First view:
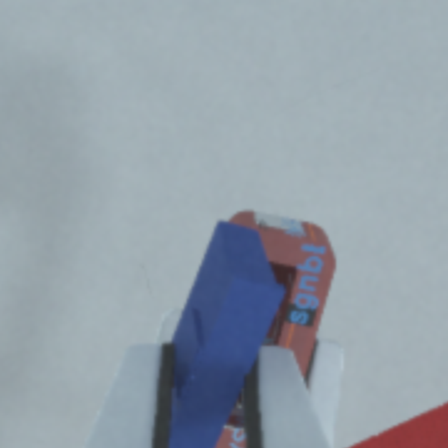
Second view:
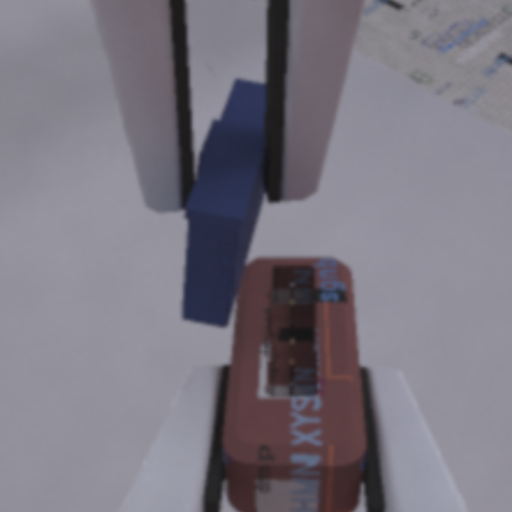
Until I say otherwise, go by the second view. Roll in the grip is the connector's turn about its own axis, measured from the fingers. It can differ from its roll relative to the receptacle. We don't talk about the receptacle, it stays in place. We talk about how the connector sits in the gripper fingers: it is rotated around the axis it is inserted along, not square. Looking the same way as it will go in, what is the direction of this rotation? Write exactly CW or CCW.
CW
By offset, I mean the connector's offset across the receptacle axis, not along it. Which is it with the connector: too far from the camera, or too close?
Too far from the camera, 10.5 mm.
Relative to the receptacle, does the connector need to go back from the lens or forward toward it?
Forward toward the lens, 10.5 mm.
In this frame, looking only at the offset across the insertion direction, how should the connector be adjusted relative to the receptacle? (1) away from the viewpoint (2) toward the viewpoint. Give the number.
2
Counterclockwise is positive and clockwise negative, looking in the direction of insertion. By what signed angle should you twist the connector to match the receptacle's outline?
+7°
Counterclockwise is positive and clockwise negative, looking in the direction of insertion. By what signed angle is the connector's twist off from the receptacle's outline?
-7°
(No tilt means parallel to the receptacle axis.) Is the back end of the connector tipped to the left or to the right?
right
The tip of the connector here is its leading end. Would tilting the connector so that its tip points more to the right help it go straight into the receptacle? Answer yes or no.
yes
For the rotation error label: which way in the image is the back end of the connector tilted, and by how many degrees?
Right, 8°
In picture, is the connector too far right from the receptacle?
No
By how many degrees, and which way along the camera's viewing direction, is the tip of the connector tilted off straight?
8° away from the camera
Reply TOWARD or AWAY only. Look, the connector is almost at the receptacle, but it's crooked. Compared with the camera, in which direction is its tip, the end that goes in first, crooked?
AWAY
